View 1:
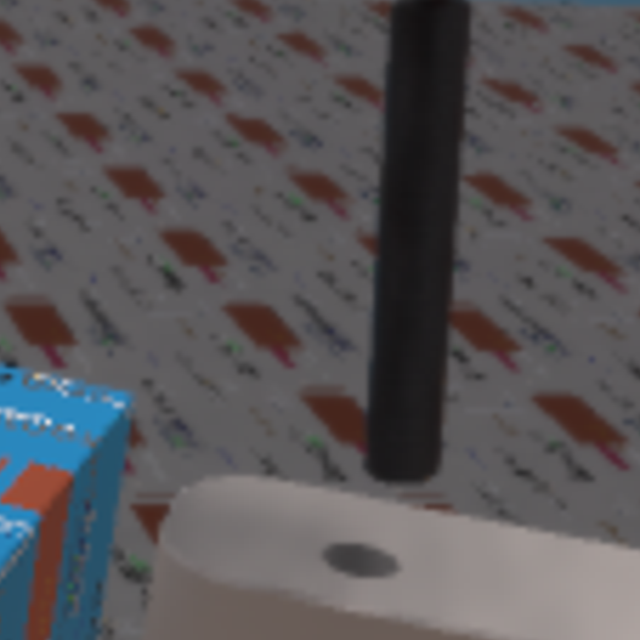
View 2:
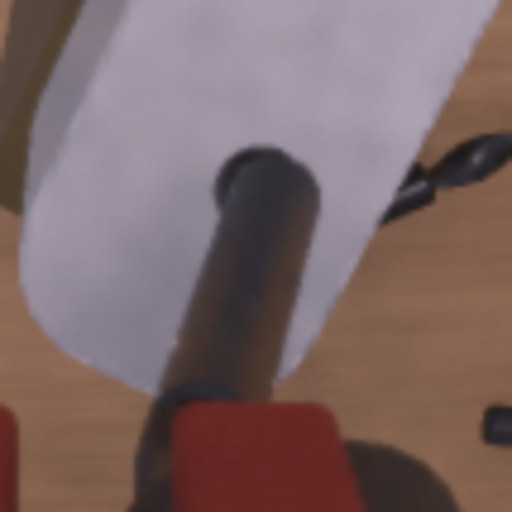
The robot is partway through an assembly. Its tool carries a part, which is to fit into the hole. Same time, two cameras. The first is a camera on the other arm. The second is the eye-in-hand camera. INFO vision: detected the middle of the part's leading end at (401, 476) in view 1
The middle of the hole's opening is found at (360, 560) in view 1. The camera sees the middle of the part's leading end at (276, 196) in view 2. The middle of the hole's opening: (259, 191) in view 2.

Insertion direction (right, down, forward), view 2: [0.00, -0.46, 0.89]
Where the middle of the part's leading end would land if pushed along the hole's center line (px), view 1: (381, 563)
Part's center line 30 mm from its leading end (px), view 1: (427, 67)
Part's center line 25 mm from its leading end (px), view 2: (225, 358)
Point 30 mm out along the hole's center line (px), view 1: (441, 182)
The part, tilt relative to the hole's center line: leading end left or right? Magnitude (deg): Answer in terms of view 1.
Right, 8°
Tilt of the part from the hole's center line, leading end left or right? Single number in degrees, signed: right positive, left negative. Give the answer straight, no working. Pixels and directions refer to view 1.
+8
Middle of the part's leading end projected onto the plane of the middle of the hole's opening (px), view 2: (267, 166)
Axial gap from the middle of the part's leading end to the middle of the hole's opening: 7.4 mm
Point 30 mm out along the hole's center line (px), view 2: (297, 339)
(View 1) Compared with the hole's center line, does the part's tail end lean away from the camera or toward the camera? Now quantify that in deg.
Away, 7°
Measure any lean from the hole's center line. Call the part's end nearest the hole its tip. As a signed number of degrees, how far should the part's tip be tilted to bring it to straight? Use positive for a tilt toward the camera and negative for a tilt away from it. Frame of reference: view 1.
-7°
